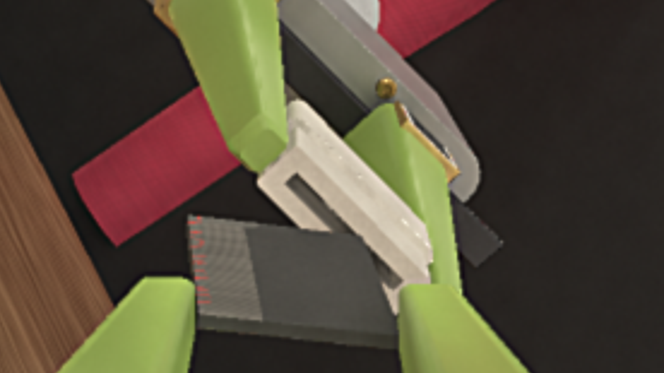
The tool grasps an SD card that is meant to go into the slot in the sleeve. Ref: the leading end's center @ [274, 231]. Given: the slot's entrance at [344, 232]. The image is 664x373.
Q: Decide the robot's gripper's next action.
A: Swing the SD card's rear end 6.3° left and 4.9° toward the camera, pivoting on its leading end. Turn it 37.5° clockwise, as seen from its rear end. Move the SD card 10 mm right and 9 mm away from the camera. Then slide it straight in.

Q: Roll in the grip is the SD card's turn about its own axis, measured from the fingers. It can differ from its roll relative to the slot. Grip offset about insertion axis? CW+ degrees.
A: +8.3°

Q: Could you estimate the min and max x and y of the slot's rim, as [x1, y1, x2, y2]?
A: [284, 172, 404, 291]

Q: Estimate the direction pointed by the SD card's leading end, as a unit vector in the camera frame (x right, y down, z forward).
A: [0.00, -0.31, 0.95]

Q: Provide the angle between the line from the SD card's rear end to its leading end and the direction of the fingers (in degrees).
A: 7.9°

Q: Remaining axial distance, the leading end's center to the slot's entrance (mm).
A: 30 mm

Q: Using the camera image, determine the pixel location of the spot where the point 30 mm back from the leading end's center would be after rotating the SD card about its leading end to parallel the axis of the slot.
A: [269, 305]

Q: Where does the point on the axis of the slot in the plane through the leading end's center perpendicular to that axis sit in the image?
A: [350, 294]

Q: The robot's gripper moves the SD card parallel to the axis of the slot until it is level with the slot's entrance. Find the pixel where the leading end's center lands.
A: [277, 177]
